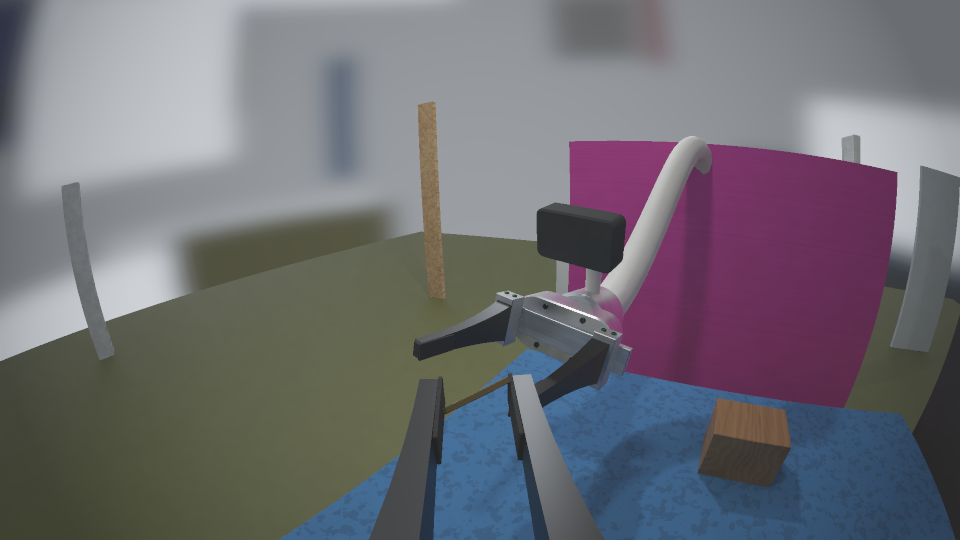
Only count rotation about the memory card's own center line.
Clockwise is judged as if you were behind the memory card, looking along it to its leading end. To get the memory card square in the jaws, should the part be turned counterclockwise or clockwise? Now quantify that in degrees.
Clockwise, 24.2°
